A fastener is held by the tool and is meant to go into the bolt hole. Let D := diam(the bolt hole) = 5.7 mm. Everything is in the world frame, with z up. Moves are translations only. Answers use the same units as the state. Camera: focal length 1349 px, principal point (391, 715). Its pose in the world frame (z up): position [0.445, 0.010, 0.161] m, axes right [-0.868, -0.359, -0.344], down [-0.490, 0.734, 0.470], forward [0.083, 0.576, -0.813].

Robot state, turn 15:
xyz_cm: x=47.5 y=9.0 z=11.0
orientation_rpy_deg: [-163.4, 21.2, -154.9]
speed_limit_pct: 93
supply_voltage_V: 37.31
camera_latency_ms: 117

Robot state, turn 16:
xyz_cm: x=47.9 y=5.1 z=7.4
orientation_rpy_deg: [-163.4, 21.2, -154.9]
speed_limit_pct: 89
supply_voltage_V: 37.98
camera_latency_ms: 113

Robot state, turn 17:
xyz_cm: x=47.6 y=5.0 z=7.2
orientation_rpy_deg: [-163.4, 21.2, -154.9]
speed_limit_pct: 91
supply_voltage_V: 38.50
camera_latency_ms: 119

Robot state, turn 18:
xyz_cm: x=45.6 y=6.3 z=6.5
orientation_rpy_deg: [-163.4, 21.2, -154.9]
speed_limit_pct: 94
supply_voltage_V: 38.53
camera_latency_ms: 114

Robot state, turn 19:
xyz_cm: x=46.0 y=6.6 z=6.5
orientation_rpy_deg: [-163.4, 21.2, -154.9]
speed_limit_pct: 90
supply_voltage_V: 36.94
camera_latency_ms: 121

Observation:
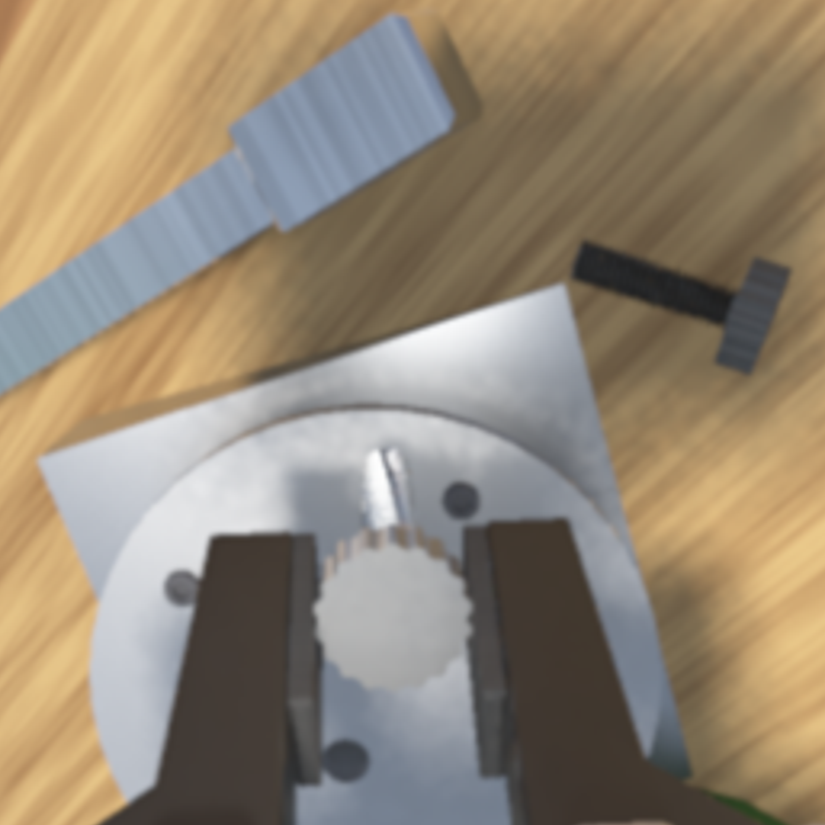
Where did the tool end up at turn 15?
x=47.5 y=9.0 z=11.0
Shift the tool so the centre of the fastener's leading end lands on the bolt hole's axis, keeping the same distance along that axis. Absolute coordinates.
x=44.9 y=10.1 z=7.0
